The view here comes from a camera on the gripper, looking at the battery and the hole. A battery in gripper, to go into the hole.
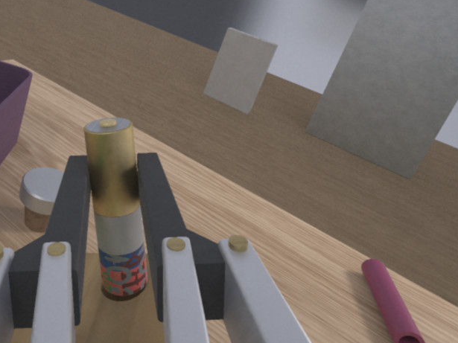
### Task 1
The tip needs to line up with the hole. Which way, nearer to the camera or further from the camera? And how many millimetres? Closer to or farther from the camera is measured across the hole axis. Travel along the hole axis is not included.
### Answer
further, 1.3 mm
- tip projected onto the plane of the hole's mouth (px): (125, 284)
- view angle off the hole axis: 50°
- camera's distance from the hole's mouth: 18.1 cm
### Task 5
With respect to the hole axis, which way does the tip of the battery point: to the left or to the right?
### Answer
left
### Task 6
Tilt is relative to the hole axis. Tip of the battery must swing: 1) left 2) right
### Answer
2
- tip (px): (124, 279)
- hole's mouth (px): (123, 282)
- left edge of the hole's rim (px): (100, 287)
